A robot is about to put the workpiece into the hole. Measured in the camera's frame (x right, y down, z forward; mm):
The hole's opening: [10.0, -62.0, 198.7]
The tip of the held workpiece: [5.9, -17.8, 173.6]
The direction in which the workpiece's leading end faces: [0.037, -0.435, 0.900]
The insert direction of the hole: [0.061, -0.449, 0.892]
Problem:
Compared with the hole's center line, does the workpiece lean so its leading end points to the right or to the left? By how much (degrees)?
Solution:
Left, 1 degree
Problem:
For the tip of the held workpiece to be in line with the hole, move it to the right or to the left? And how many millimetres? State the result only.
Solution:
Right, 1.6 mm
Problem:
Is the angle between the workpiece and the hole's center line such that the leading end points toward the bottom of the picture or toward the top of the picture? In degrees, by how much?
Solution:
Down, 1 degree
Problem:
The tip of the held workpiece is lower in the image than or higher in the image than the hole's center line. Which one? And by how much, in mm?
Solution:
Lower, 28.1 mm
